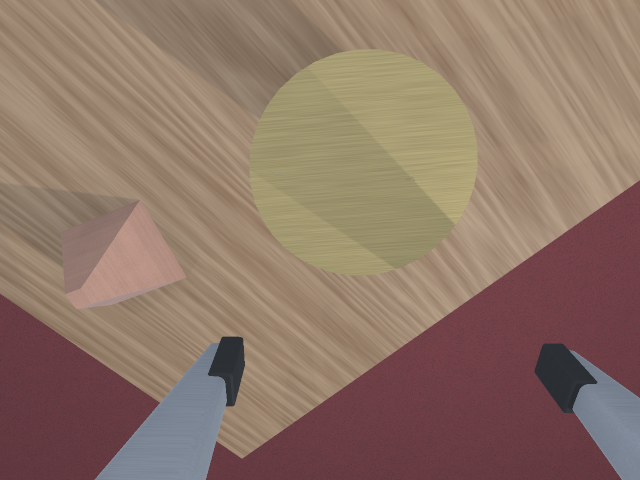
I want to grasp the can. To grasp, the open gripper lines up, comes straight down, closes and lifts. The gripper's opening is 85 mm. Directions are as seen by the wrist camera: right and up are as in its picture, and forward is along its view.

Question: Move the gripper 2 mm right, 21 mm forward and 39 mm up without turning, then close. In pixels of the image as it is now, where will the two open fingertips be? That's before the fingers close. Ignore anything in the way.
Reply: (261, 221) and (507, 227)

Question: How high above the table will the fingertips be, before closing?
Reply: 98 mm

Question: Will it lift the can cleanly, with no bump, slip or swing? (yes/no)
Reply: no

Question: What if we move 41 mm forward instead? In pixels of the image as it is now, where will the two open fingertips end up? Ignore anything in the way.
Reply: (264, 321) and (478, 325)

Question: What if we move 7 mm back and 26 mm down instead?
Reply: (239, 456) and (552, 462)

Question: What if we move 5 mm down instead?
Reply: (244, 369) and (537, 375)

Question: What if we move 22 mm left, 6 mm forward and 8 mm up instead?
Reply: (175, 318) and (453, 324)
